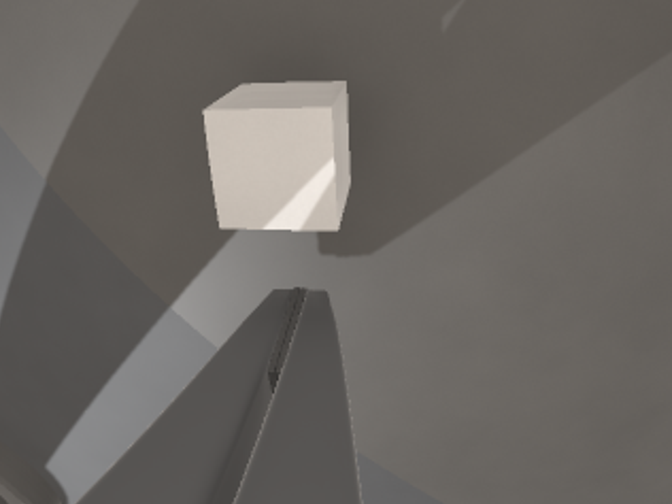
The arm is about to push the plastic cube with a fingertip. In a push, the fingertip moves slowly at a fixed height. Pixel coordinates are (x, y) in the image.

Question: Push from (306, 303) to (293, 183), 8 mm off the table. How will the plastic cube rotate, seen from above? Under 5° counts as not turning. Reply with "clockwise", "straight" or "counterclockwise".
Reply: straight

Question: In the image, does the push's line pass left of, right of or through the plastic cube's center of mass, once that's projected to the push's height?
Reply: Through it
